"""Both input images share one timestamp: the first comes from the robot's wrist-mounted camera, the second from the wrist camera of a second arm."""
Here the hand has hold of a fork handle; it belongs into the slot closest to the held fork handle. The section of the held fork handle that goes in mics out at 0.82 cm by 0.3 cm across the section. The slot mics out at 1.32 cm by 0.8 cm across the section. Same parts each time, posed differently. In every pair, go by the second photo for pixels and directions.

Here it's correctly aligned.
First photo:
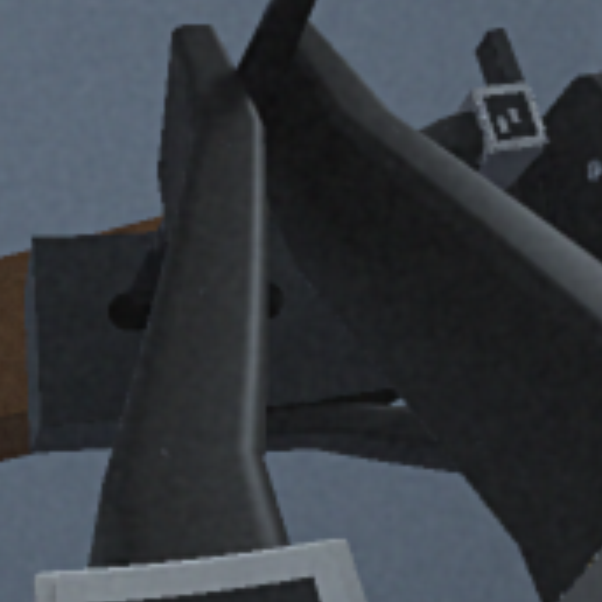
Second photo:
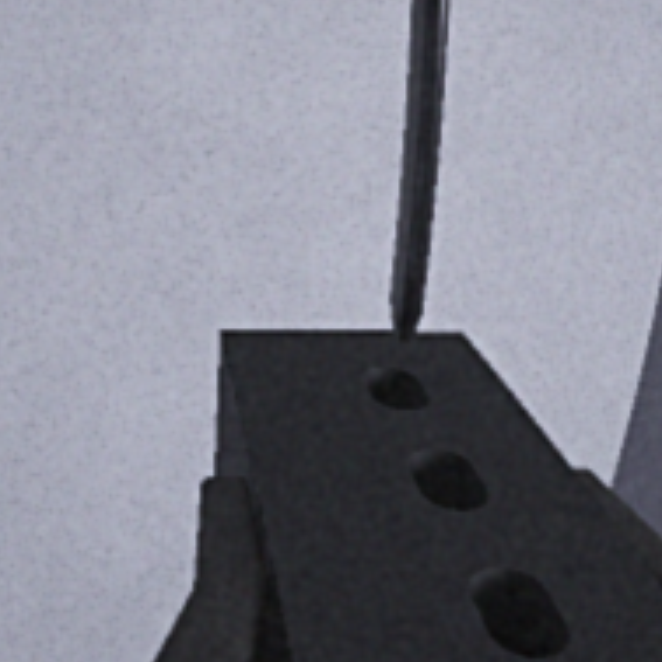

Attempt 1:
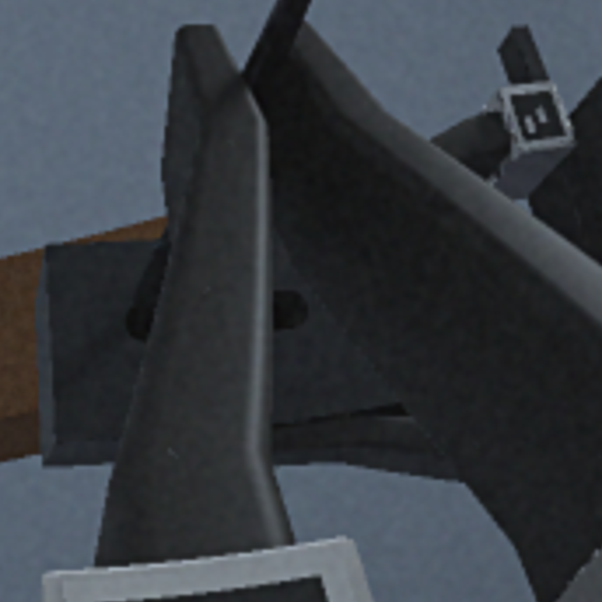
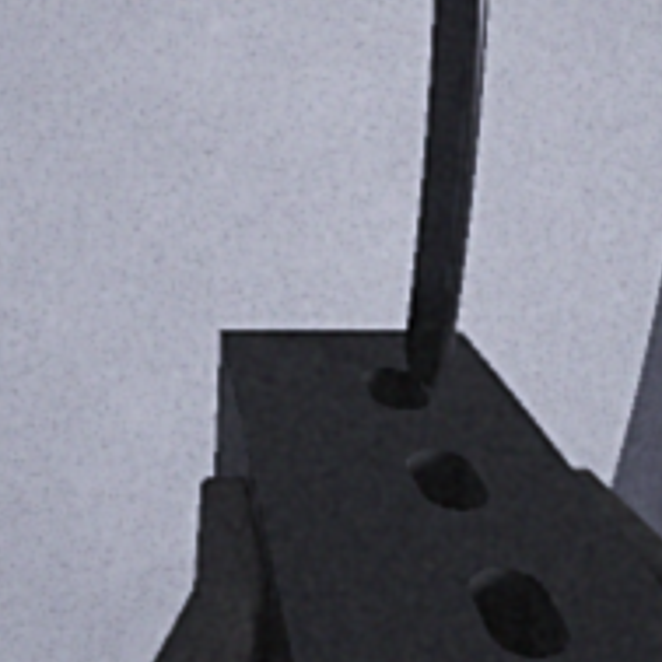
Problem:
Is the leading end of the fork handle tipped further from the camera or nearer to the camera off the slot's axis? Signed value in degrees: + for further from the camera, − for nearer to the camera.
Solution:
0
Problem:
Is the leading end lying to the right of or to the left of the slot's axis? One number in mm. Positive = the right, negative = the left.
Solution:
3.7
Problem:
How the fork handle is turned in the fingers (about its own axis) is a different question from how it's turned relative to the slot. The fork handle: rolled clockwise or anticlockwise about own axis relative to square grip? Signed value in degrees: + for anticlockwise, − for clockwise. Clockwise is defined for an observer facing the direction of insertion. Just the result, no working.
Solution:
28
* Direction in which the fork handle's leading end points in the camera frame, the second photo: [0.01, 0.89, 0.45]

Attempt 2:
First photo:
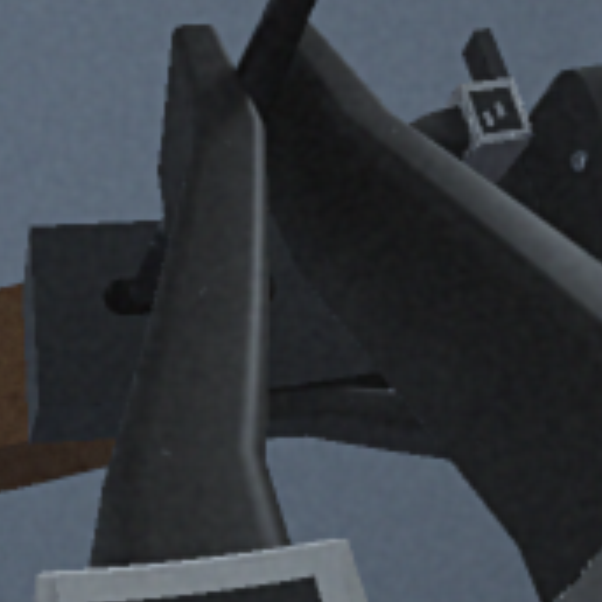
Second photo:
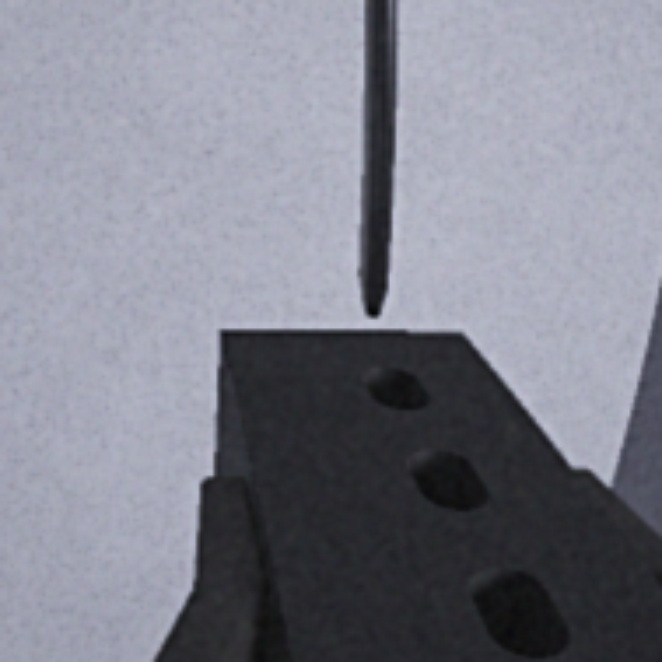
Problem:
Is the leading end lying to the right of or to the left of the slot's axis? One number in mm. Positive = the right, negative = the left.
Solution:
-4.4
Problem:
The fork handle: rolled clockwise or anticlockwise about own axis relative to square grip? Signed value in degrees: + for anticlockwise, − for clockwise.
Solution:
-4
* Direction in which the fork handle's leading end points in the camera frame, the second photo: [0.05, 0.89, 0.45]

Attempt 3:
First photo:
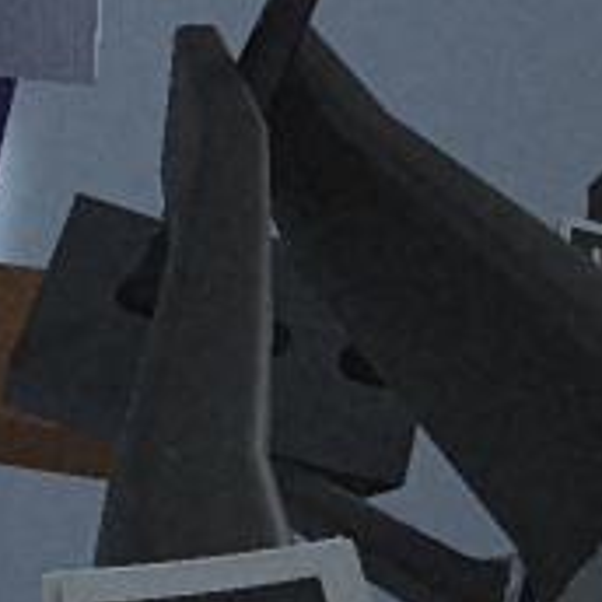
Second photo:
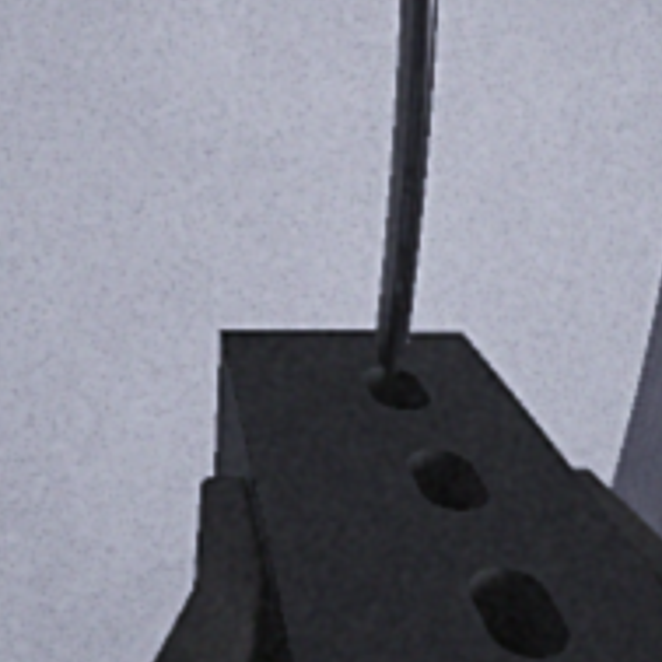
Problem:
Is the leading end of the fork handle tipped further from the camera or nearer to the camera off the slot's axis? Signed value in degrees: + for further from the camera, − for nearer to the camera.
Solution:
0
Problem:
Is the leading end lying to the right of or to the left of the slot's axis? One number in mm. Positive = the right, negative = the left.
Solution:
-1.4
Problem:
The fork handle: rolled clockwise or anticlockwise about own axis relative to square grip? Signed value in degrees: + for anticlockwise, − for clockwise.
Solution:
-23
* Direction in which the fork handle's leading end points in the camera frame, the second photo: [0.01, 0.89, 0.45]

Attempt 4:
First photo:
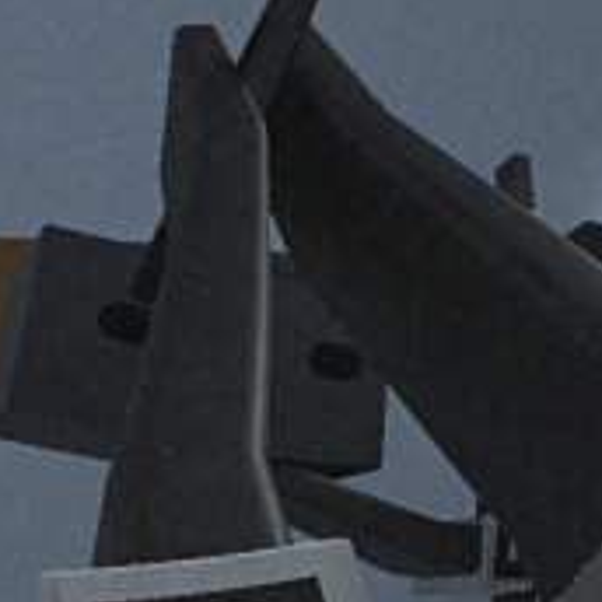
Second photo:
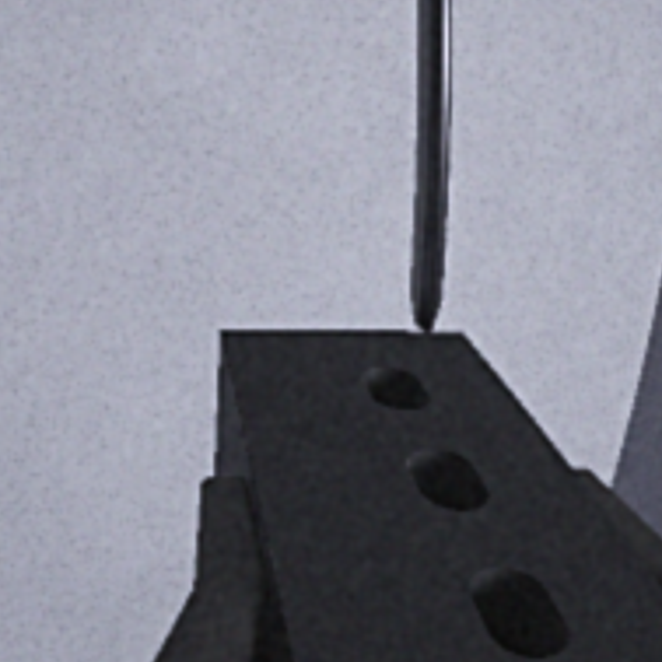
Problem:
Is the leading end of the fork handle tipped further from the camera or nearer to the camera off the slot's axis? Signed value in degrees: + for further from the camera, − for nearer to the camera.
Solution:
-9
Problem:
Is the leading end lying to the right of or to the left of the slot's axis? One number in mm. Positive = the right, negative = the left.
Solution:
2.6
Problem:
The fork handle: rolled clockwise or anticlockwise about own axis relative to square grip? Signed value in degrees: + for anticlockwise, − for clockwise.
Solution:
-16
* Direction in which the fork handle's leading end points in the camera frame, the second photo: [0.01, 0.96, 0.29]

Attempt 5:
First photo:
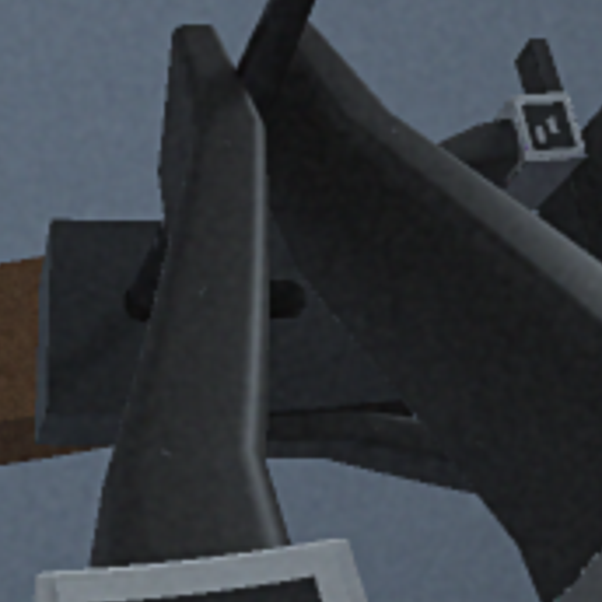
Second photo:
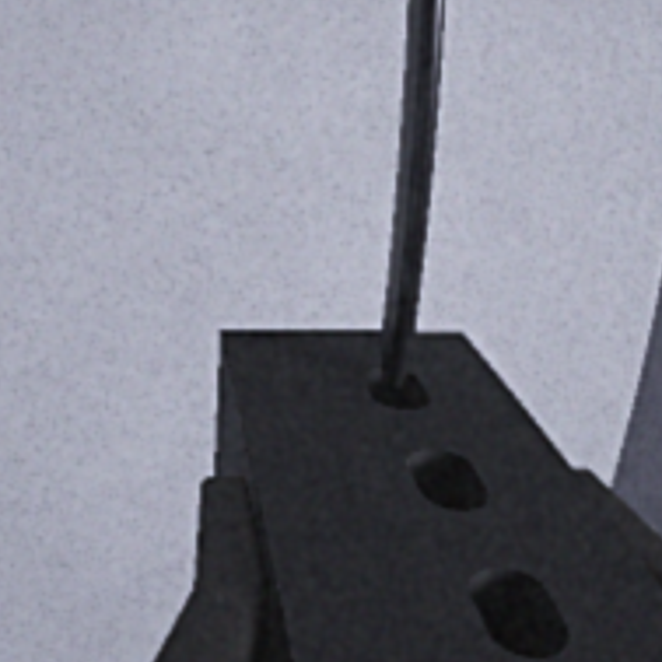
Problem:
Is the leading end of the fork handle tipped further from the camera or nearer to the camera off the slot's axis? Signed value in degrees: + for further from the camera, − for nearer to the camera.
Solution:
0
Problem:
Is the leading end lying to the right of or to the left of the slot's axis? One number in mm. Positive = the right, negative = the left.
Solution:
-0.6
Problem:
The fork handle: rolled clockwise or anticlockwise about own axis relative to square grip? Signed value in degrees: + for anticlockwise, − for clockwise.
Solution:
-4
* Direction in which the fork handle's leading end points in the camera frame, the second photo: [0.01, 0.89, 0.45]
